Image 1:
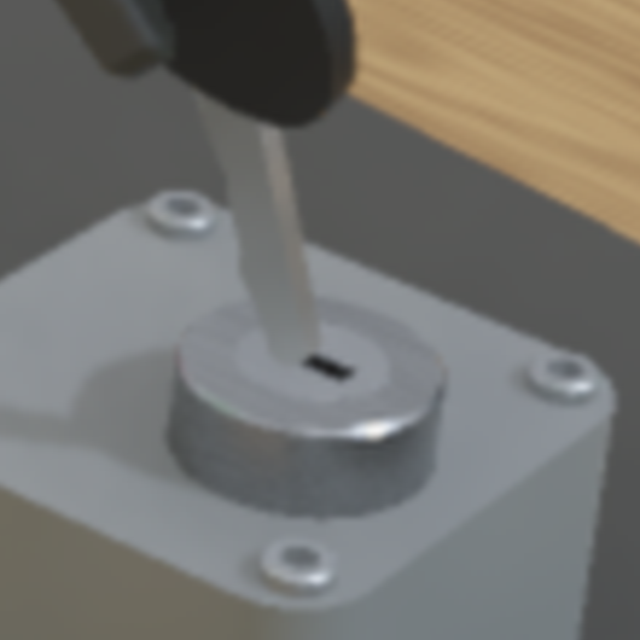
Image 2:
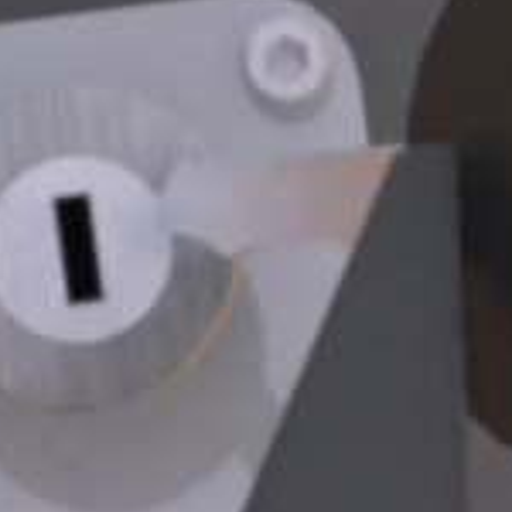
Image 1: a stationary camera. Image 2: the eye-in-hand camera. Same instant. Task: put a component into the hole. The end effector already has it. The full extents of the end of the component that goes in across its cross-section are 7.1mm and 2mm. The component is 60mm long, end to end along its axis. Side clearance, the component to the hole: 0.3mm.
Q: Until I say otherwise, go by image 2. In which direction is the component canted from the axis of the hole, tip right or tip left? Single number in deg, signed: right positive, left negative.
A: -23.4

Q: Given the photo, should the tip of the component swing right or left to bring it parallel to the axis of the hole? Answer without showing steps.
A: Right
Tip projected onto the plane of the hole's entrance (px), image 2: (166, 215)
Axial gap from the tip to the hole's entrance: 4 mm
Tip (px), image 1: (288, 356)
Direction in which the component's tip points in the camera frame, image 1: [0.11, 0.72, 0.68]
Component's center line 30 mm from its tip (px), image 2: (408, 205)
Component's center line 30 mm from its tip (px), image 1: (236, 109)

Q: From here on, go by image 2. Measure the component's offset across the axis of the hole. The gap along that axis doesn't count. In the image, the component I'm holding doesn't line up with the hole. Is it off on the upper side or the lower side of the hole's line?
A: upper

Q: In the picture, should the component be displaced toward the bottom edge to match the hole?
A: Yes
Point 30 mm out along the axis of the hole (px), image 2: (100, 267)
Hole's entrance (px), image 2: (78, 249)
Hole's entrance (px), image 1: (312, 361)
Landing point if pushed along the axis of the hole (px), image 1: (283, 395)
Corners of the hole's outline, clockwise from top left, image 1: (265, 350), (283, 339), (358, 371), (341, 383)

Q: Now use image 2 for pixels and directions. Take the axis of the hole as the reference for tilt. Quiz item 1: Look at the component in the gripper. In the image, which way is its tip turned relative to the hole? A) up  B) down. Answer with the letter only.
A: B

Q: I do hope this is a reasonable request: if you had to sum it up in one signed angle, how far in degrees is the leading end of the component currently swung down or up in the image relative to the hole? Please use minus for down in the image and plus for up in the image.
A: -2.5°

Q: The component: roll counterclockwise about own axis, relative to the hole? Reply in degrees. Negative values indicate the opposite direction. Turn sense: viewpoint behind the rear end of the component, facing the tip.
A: -7.0

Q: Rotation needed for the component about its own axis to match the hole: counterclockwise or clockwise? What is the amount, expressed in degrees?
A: Counterclockwise, 7.0°
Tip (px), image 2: (170, 216)

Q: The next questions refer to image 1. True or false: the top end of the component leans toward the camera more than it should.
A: True

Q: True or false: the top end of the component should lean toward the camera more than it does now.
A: False

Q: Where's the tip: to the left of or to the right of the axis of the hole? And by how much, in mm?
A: Left, 2 mm

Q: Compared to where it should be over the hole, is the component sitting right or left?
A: left
